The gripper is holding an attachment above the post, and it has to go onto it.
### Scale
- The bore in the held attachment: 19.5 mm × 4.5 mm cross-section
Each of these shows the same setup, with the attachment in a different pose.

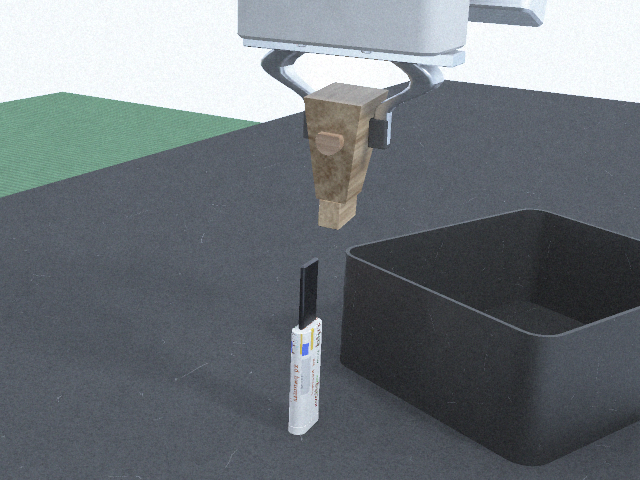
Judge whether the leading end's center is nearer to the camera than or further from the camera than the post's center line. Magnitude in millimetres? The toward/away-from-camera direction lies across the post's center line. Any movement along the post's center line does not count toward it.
Nearer, 11.4 mm

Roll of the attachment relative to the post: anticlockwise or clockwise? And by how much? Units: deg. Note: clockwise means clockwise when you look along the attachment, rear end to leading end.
Anticlockwise, 4 degrees

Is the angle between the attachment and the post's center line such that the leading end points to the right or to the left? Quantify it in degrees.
Left, 2 degrees

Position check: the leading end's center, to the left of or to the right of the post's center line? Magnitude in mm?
Right, 13.5 mm

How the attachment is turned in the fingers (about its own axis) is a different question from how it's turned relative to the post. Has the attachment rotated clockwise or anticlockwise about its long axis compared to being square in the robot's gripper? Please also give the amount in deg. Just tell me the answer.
Anticlockwise, 4 degrees

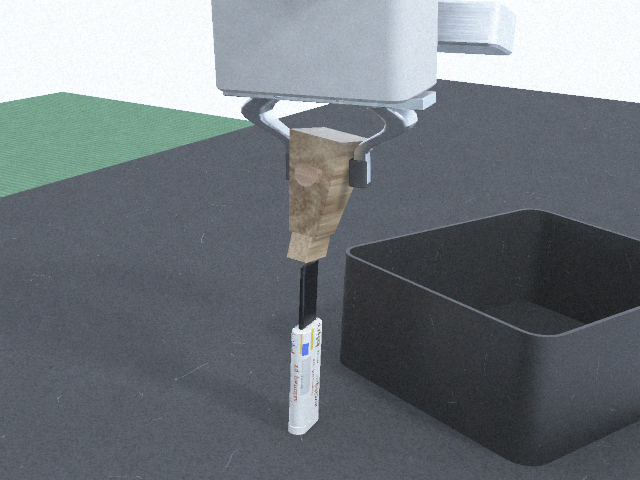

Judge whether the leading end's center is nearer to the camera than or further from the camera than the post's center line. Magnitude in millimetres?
Nearer, 3.7 mm

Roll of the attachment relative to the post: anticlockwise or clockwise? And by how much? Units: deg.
0 degrees

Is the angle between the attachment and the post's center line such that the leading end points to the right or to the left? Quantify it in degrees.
Left, 9 degrees

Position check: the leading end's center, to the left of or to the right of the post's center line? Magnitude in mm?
Left, 1.7 mm

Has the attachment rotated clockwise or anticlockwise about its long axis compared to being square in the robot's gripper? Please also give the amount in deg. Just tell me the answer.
Anticlockwise, 1 degree

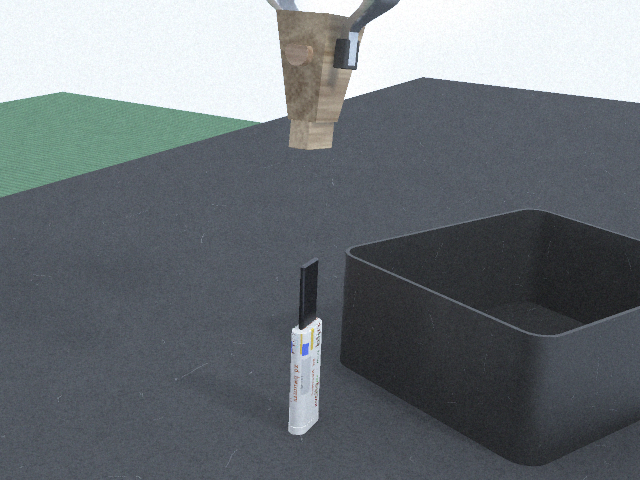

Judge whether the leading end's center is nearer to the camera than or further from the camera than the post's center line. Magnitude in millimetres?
Nearer, 4.3 mm

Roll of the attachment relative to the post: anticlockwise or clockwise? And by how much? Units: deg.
Clockwise, 3 degrees

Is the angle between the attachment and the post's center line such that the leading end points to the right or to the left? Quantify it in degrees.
Left, 3 degrees

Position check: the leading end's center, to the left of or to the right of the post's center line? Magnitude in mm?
Left, 1.9 mm

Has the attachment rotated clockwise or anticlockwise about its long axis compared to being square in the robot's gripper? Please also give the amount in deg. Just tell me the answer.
Anticlockwise, 24 degrees

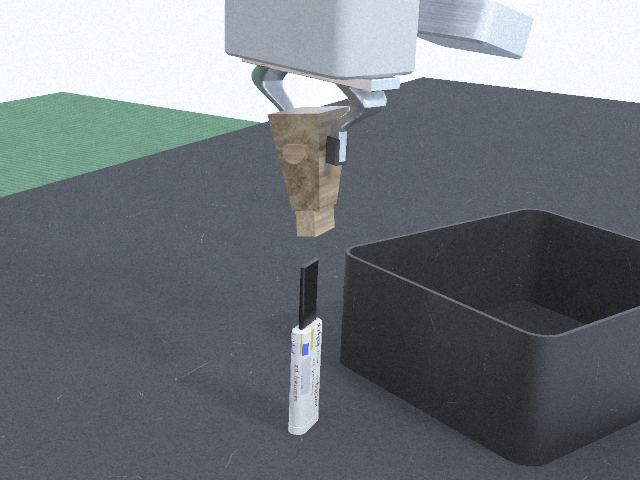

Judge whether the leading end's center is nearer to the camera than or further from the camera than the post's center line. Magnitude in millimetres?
Further, 16.0 mm

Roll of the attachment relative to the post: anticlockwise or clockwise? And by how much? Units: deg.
Anticlockwise, 2 degrees

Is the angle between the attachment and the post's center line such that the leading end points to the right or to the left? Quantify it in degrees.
Right, 5 degrees

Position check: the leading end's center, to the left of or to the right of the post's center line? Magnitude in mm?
Right, 2.9 mm

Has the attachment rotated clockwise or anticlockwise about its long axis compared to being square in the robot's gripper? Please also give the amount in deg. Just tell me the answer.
Anticlockwise, 28 degrees

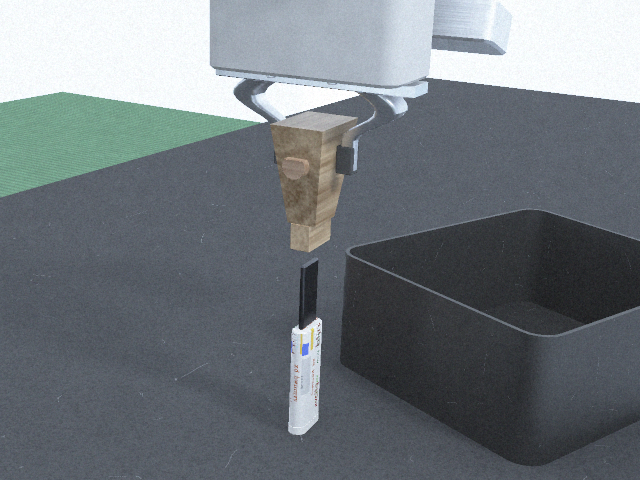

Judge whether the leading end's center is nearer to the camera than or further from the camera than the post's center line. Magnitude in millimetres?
0.0 mm

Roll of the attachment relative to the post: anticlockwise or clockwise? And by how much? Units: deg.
0 degrees

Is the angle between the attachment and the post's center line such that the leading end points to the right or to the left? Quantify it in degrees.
0 degrees

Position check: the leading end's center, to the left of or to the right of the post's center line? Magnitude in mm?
0.0 mm

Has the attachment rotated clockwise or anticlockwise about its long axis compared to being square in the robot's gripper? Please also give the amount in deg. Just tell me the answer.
0 degrees

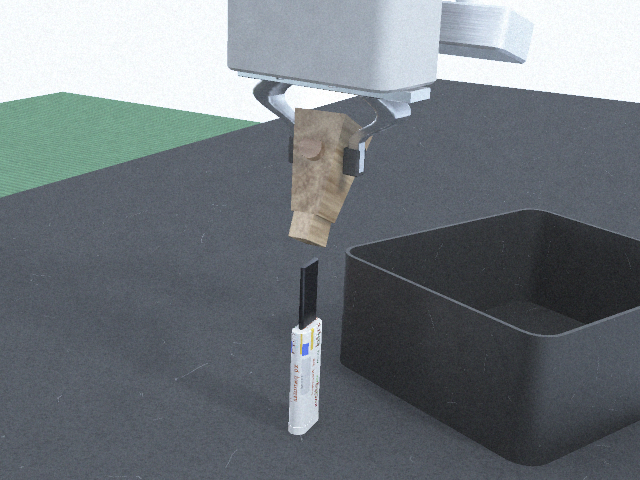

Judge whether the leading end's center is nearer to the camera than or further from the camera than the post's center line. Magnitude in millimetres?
Nearer, 0.5 mm

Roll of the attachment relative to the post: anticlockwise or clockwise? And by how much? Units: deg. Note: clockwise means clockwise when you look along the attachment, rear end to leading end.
0 degrees

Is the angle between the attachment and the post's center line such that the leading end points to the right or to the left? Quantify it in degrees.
Left, 11 degrees

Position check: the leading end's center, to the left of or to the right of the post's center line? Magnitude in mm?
Left, 1.7 mm

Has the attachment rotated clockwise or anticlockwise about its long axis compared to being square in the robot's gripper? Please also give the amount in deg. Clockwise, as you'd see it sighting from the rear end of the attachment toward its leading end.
Anticlockwise, 10 degrees

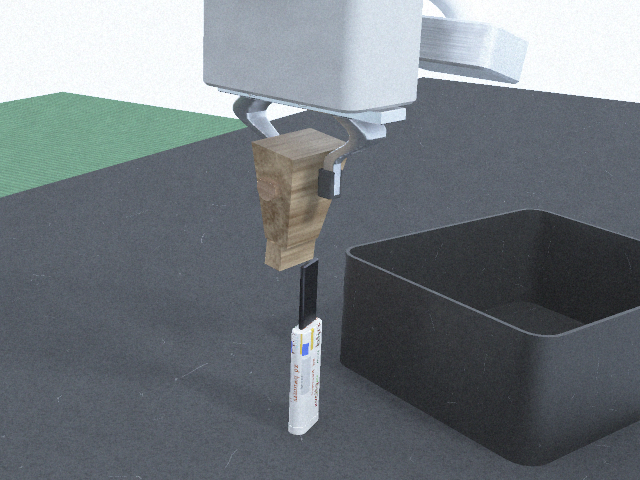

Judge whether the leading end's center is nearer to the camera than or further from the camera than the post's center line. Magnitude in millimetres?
Nearer, 3.9 mm

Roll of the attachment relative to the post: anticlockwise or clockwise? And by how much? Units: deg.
Clockwise, 16 degrees

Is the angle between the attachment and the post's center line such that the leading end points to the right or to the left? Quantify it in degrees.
Left, 4 degrees

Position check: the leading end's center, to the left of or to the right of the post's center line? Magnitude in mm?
Left, 11.1 mm

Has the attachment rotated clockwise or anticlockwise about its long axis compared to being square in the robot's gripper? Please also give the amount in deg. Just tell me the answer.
0 degrees

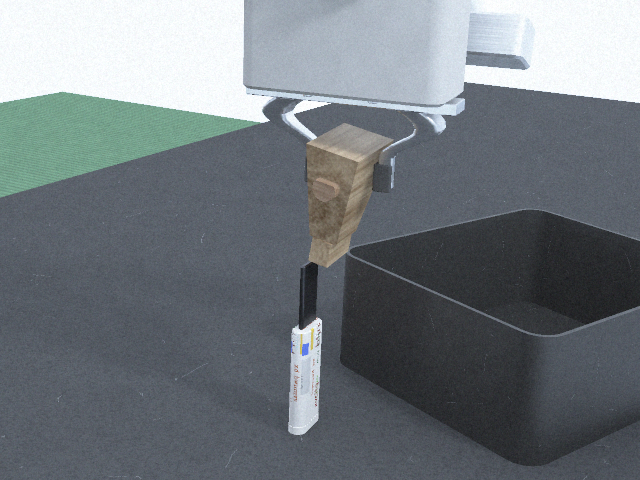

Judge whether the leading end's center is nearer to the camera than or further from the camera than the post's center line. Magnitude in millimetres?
Further, 2.1 mm

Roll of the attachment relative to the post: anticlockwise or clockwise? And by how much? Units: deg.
Clockwise, 1 degree

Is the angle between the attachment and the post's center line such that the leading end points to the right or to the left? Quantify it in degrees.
Left, 8 degrees

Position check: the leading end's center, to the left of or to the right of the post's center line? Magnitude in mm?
Right, 10.1 mm

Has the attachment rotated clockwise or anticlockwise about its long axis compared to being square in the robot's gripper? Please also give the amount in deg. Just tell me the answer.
Clockwise, 7 degrees
